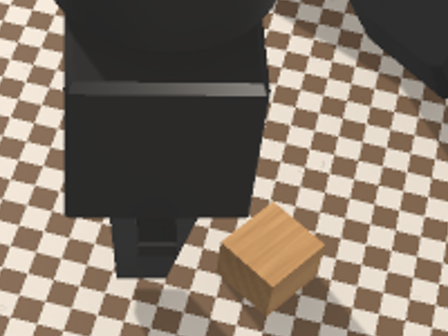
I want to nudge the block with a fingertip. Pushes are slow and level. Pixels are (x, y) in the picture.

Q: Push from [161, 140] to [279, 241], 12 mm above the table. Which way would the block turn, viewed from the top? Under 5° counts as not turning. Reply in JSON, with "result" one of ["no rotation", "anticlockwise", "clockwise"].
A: {"result": "clockwise"}
